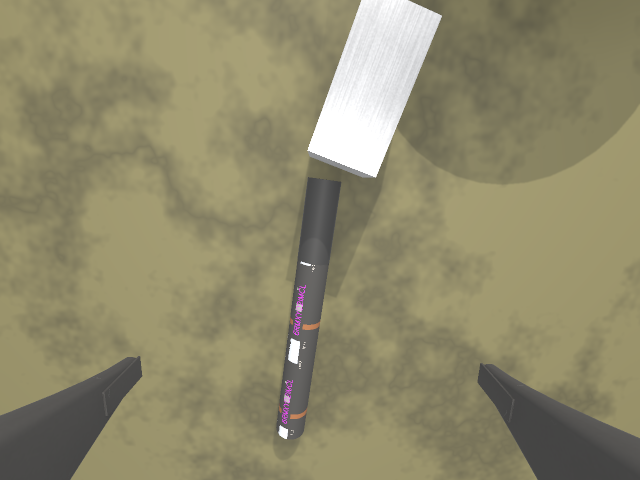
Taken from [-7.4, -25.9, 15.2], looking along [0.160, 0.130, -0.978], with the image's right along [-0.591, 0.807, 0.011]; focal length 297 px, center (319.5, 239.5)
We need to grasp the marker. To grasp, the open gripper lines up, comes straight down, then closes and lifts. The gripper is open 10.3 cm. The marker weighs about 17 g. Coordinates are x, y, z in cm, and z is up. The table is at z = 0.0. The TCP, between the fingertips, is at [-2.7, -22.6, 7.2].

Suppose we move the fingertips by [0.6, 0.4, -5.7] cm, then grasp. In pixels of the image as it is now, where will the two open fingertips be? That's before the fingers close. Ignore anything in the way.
[208, 307] and [415, 312]

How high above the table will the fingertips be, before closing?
1.5 cm

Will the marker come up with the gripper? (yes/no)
no

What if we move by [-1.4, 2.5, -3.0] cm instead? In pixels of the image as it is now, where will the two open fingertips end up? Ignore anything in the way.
[256, 326] and [507, 332]
